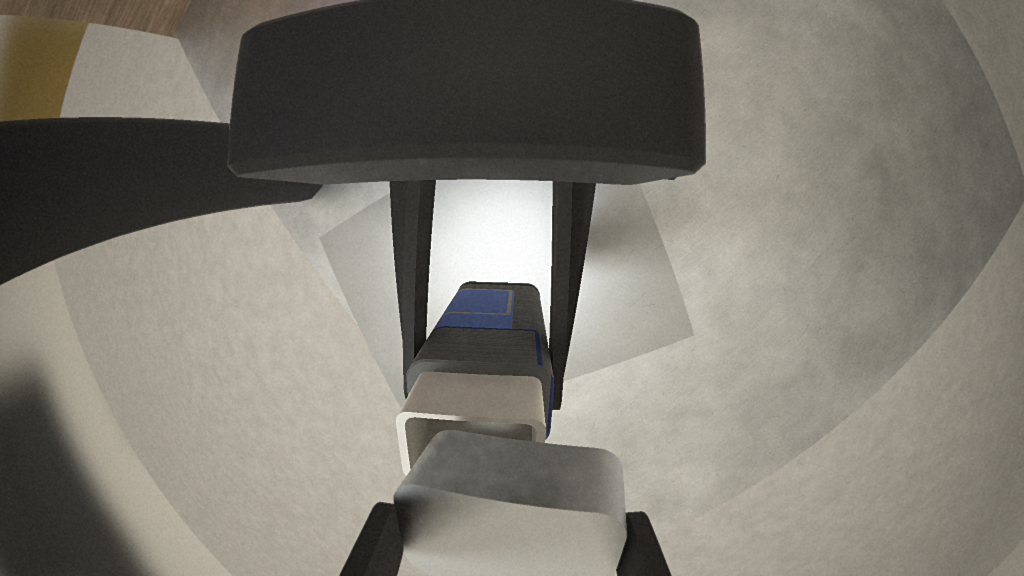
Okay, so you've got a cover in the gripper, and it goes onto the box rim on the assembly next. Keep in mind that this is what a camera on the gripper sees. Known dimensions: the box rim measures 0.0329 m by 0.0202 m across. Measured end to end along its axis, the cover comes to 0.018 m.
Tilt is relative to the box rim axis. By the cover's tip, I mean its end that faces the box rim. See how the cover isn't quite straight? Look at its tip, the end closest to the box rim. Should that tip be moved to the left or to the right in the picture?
Left
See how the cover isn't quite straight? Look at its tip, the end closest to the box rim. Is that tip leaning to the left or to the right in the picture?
Right
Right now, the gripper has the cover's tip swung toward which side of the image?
Right
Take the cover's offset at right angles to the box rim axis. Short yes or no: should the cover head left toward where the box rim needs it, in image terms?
Yes
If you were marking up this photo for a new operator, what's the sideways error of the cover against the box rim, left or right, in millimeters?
Right, 11.7 mm
